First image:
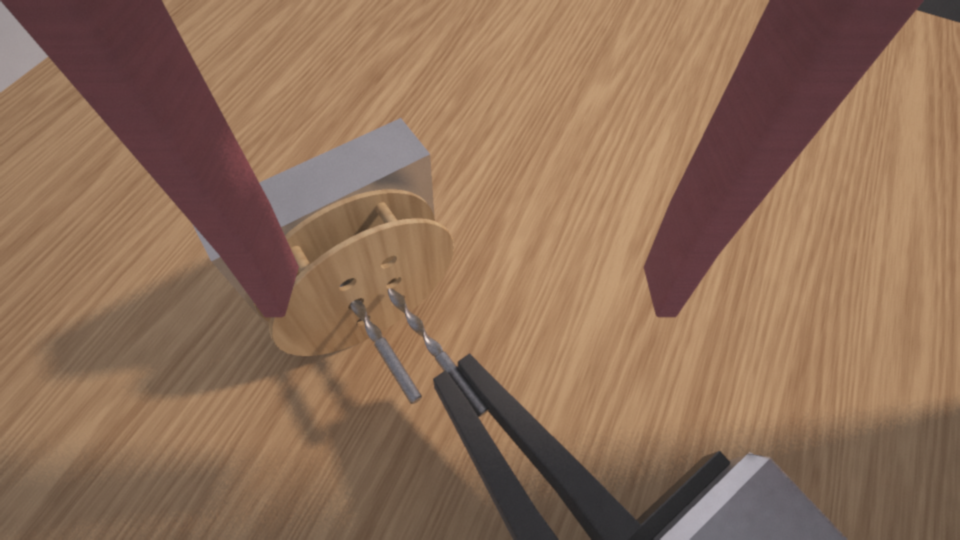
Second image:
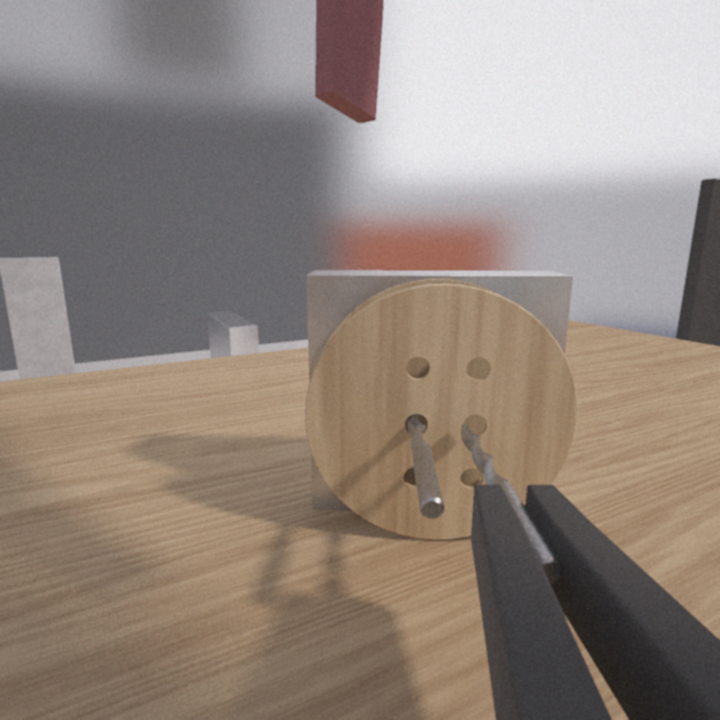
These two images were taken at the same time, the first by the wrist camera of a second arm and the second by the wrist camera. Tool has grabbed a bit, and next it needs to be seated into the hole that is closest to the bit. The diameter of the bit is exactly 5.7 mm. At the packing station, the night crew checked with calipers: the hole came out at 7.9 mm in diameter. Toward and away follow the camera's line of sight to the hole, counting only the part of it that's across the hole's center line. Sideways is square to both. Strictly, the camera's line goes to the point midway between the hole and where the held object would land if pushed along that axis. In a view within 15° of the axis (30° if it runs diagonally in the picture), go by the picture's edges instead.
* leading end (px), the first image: [390, 290]
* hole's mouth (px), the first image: [394, 282]
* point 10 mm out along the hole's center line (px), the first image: [405, 299]
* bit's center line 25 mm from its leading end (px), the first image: [422, 331]
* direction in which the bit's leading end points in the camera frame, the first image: [-0.61, -0.71, 0.35]
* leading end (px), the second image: [466, 430]
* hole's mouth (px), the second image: [475, 425]
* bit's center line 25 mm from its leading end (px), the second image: [487, 465]
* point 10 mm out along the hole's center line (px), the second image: [481, 437]
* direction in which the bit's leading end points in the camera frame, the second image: [-0.02, -0.25, 0.97]
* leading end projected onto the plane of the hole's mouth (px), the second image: [465, 427]
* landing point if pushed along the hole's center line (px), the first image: [388, 286]
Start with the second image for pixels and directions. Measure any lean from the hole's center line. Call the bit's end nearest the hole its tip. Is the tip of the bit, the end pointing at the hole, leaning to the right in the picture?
No
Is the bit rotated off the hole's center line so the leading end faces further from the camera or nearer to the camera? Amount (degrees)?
2° nearer
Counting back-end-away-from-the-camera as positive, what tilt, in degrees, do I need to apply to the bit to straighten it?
-2 degrees
